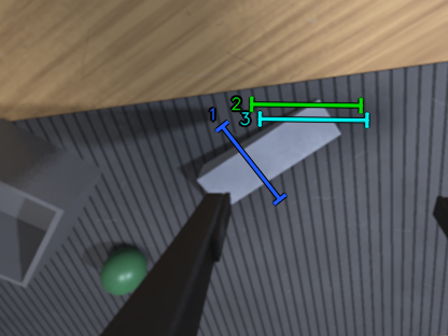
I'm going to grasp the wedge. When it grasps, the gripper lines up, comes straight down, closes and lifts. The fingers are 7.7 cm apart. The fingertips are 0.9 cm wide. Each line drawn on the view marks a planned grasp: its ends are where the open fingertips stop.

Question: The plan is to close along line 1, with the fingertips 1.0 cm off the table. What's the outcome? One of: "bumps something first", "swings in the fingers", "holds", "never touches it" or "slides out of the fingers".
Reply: holds
